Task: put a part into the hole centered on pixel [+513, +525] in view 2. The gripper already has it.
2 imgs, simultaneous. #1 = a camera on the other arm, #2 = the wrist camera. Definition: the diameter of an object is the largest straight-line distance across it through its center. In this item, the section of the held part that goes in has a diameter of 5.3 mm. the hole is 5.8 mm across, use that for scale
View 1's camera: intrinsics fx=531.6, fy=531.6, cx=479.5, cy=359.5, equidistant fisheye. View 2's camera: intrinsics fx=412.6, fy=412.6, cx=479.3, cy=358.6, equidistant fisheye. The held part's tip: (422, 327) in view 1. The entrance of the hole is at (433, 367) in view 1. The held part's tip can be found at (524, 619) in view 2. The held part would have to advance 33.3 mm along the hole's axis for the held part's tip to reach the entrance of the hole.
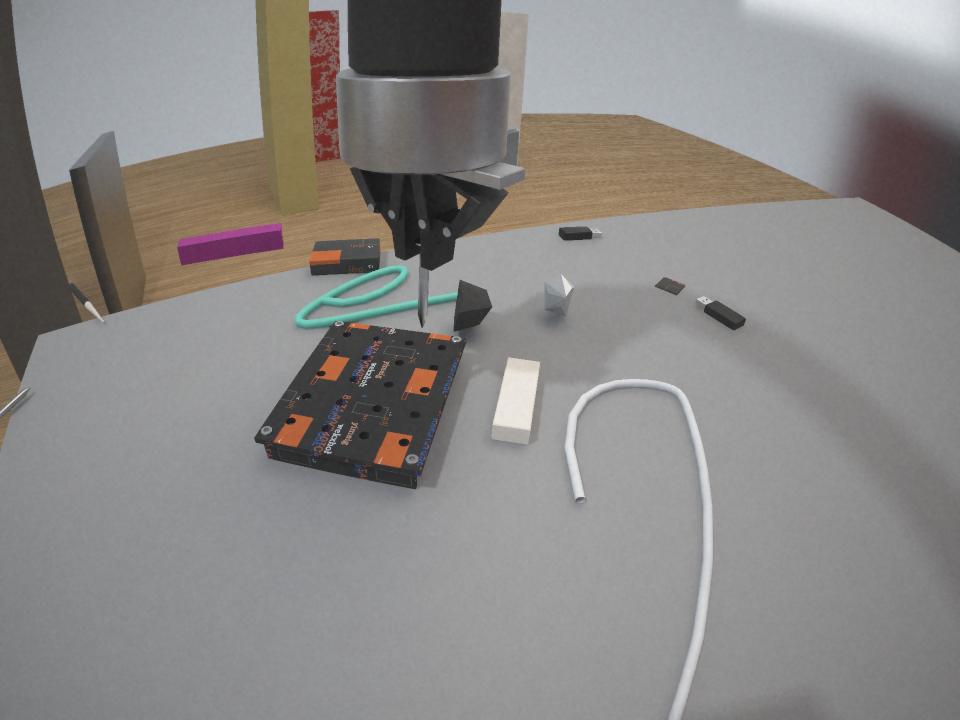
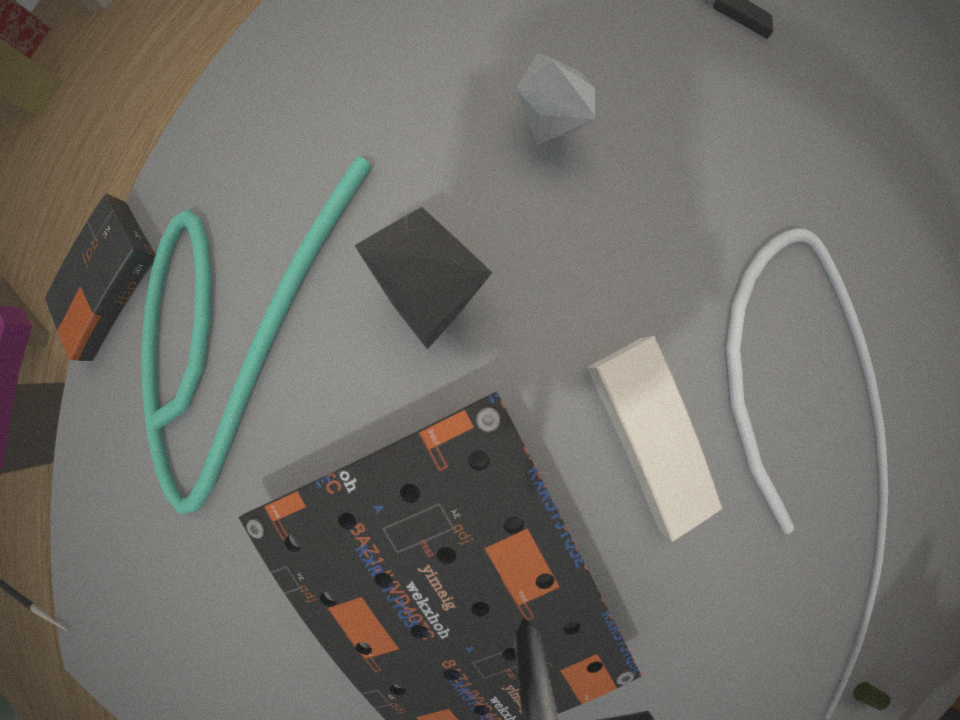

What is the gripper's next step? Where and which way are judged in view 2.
Swing the part's rear end 5° away from the camera, pivoting on its tip. Move the part 1.8 mm right and 9.5 mm towards the camera. Then push it straight in.
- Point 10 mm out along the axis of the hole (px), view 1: (433, 354)
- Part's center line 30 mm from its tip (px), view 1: (423, 277)
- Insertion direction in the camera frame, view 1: [-0.05, 0.80, 0.59]
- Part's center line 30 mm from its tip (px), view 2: (538, 708)
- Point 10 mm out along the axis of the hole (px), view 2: (516, 539)
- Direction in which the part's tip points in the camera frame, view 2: [0.02, 0.10, 1.00]
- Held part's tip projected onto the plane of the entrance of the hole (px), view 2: (513, 555)
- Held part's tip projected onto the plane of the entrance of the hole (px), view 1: (423, 375)
